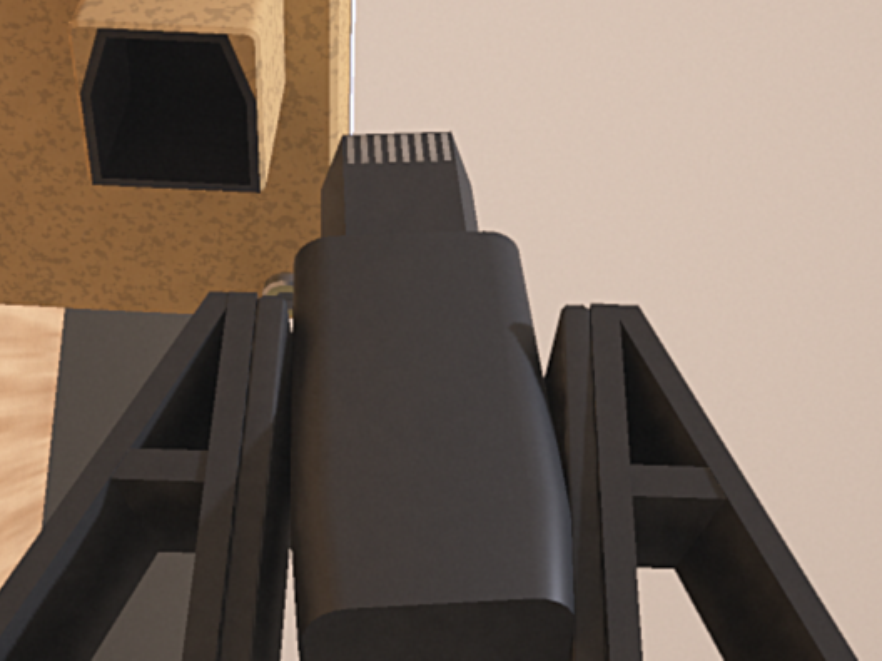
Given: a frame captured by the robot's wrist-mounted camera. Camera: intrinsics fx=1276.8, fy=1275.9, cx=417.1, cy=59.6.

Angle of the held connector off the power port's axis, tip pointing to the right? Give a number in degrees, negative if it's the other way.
-5
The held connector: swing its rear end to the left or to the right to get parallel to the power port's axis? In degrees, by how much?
left, 5 degrees
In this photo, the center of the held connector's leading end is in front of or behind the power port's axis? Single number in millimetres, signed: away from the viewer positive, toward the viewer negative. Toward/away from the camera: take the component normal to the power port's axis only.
1
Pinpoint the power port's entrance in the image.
[169, 113]
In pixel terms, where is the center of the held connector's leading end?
[396, 199]
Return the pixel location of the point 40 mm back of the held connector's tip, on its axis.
[434, 645]
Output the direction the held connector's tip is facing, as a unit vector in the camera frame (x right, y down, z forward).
[-0.07, -0.58, 0.81]
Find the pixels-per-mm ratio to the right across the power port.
11.7
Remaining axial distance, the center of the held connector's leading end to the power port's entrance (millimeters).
5 mm
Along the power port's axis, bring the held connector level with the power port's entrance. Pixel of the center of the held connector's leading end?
[398, 161]
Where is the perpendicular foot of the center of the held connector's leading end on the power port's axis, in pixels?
[158, 150]
